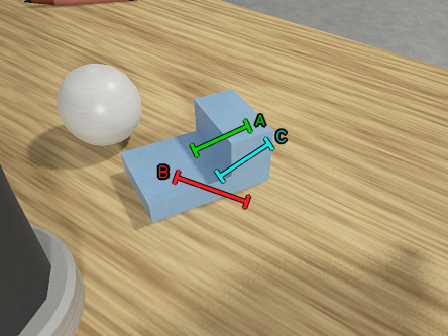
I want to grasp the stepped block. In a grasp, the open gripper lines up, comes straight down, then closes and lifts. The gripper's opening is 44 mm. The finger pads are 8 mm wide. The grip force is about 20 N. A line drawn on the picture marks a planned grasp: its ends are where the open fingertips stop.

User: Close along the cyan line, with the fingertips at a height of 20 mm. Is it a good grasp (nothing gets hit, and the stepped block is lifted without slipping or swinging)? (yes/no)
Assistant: yes
